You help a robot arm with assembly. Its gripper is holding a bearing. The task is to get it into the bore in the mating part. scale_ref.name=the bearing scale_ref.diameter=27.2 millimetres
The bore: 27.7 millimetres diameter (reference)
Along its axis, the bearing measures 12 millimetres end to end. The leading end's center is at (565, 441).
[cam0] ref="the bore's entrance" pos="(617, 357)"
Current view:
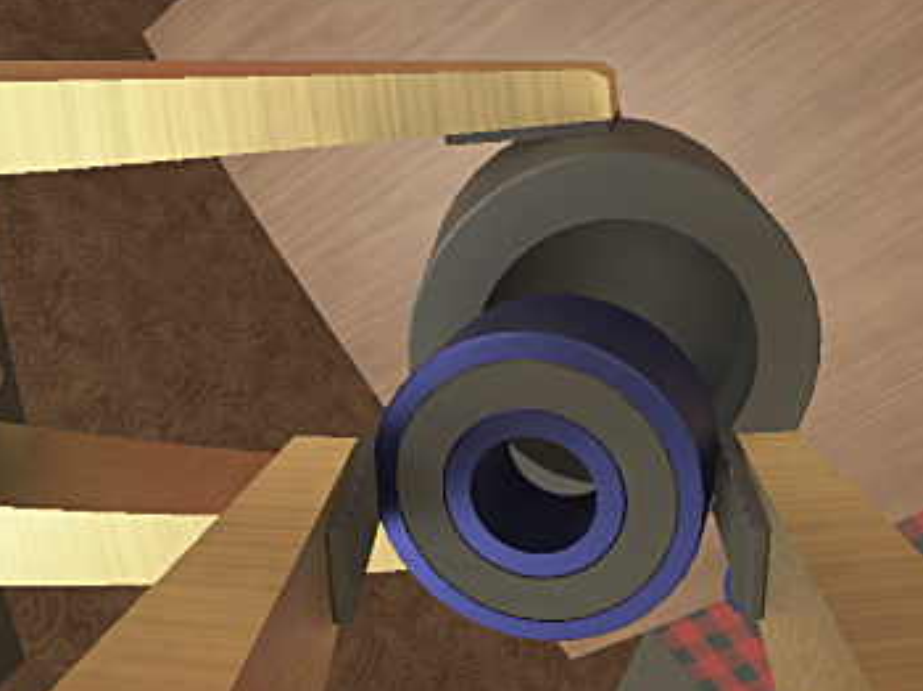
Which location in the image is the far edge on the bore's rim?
(630, 483)
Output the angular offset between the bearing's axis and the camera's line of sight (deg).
24.9 degrees
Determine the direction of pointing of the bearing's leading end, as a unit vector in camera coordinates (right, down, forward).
[0.22, -0.06, 0.97]
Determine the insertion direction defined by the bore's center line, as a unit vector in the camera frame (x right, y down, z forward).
[-0.01, -0.10, 0.99]
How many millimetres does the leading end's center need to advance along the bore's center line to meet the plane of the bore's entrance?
12 mm
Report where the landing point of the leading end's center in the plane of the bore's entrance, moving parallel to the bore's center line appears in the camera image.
(562, 393)
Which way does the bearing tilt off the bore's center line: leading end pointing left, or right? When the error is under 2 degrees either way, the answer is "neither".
Right
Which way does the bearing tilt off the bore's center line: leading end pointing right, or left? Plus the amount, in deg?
Right, 12.9 degrees
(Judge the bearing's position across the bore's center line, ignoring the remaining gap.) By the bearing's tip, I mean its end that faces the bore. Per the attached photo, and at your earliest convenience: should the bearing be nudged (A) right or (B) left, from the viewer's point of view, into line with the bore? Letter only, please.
A
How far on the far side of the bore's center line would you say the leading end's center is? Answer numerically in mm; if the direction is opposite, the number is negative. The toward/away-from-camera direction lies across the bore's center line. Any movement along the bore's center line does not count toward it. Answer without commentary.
3
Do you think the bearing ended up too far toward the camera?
No
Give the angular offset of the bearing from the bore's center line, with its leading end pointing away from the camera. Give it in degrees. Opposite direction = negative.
3.9
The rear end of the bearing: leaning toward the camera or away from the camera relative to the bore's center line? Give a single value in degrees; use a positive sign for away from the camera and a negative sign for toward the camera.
-3.9
